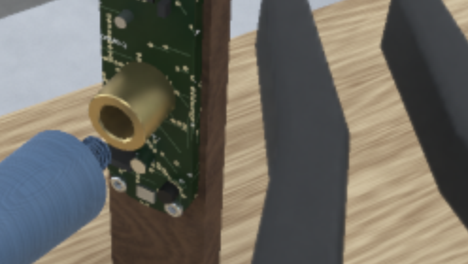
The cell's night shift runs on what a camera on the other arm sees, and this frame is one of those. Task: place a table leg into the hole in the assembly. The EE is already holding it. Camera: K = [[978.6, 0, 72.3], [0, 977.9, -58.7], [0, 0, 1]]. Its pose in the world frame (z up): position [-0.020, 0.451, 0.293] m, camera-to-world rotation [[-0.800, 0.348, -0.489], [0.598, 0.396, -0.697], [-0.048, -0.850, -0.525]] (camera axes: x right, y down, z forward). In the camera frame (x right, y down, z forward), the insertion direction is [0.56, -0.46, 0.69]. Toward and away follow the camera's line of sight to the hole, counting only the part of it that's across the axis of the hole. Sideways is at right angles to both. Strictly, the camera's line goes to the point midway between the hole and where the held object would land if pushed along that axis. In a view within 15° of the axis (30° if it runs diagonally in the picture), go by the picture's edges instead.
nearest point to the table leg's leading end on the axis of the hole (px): (97, 143)
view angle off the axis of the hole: 52°
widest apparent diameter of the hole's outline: 41 px
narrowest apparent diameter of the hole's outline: 25 px
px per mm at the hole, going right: 3.7
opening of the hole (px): (115, 123)
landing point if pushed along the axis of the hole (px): (114, 132)
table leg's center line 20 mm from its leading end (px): (54, 183)

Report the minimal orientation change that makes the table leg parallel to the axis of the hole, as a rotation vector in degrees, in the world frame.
[-5, 14, 0]

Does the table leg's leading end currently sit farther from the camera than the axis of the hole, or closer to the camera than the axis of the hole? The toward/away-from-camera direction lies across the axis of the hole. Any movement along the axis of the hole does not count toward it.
farther

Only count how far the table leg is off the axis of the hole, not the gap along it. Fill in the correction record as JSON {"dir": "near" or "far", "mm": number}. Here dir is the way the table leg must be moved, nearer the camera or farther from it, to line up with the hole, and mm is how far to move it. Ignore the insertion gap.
{"dir": "near", "mm": 3.4}

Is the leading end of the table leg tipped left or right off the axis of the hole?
right

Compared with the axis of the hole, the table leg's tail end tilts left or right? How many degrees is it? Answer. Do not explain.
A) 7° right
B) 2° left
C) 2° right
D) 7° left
D
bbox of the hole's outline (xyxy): [98, 106, 133, 140]

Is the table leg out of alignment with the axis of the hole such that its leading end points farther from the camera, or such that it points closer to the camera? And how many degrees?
13° farther

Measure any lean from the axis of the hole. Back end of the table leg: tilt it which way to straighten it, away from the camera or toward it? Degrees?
Away from the camera, 13°
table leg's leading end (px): (96, 152)
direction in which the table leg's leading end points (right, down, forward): [0.55, -0.23, 0.80]

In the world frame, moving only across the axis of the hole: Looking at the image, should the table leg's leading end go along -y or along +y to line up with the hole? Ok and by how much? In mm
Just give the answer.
0.5 mm +y

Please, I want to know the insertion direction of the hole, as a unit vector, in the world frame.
[-0.95, -0.32, 0.00]
